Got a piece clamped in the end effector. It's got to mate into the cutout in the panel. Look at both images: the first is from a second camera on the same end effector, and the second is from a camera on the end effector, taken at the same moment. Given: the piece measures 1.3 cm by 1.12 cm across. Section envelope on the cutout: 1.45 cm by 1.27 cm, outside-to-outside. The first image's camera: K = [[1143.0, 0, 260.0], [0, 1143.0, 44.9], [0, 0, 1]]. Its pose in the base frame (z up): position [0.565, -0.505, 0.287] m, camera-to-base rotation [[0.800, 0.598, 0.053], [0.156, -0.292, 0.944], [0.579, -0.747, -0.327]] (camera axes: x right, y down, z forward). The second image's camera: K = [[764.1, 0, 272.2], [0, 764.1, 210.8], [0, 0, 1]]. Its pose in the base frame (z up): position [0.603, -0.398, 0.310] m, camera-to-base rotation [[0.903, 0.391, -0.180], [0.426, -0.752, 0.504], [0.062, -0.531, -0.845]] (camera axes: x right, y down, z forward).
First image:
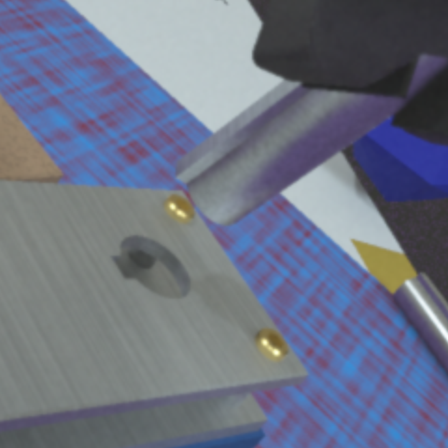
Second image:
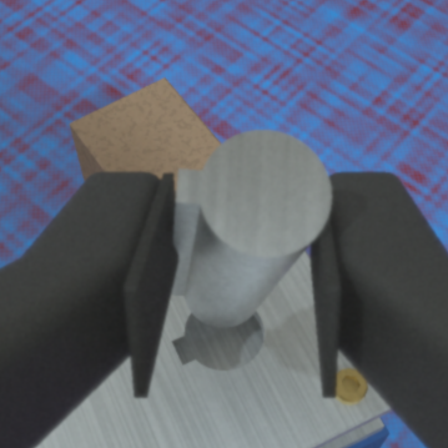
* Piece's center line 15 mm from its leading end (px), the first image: (285, 140)
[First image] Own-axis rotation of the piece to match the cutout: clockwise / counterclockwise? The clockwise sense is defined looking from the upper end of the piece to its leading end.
Counterclockwise
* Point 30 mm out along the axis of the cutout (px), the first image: (271, 122)
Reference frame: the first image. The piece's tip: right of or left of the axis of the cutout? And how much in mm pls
0 mm
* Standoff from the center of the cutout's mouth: 16 mm
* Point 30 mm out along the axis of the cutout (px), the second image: (226, 237)
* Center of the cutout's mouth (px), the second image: (224, 332)
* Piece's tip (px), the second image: (223, 288)
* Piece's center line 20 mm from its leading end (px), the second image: (236, 257)
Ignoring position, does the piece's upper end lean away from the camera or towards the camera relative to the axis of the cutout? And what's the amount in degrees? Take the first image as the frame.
12 degrees towards
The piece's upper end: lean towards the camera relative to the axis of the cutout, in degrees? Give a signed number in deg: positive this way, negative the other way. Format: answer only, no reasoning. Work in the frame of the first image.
12
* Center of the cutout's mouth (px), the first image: (155, 266)
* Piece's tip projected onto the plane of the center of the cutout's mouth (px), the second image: (222, 333)
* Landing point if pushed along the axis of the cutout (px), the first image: (154, 266)
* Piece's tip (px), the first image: (214, 191)
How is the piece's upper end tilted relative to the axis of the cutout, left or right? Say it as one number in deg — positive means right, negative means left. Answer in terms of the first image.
12
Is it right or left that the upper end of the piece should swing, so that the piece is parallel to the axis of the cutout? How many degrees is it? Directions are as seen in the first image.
12 degrees left
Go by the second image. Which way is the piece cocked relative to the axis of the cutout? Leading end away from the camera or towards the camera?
Away
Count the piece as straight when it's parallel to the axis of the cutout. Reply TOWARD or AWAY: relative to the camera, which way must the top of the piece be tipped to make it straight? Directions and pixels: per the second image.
AWAY
